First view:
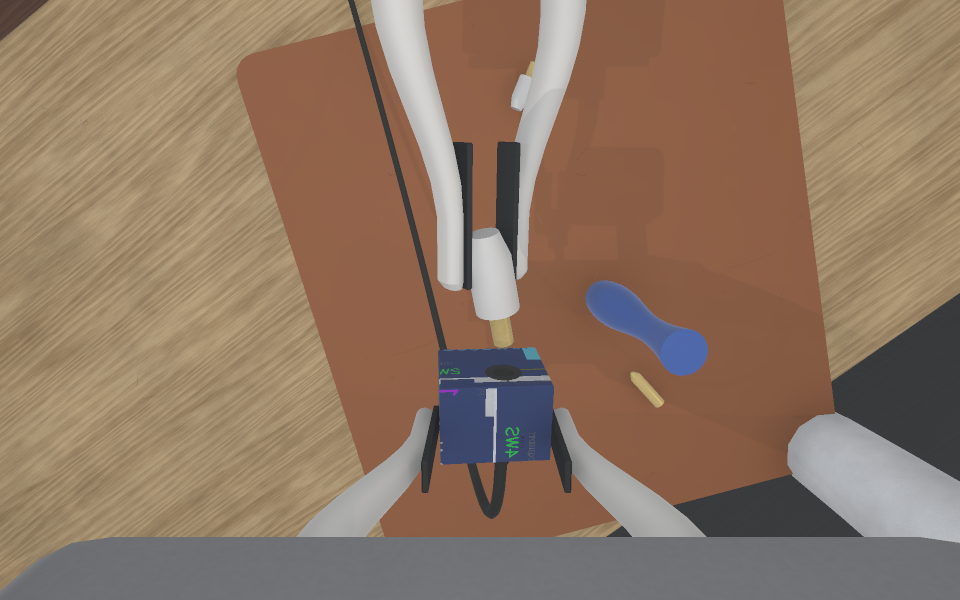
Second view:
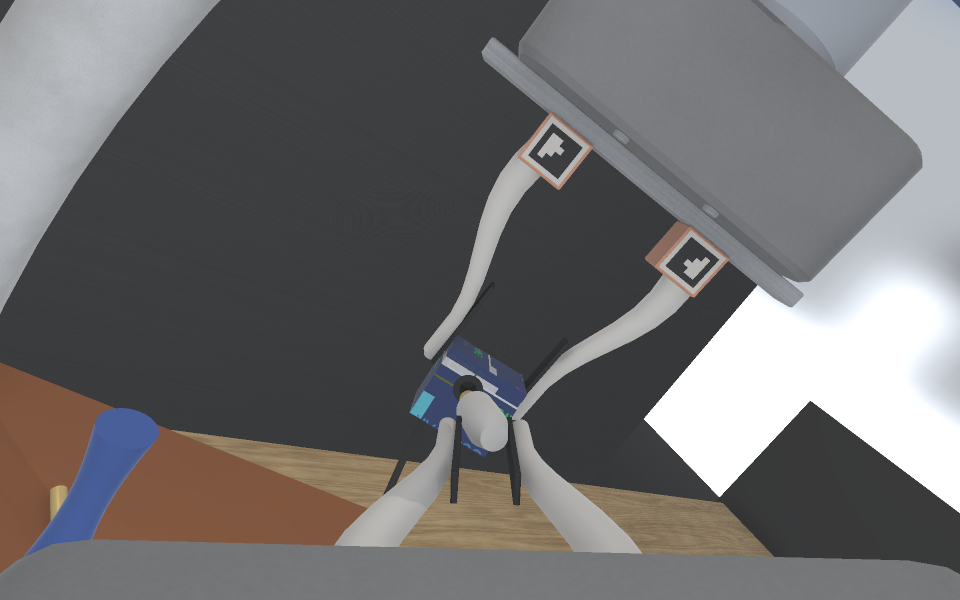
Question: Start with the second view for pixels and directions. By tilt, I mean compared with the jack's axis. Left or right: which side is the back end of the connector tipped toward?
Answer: Right
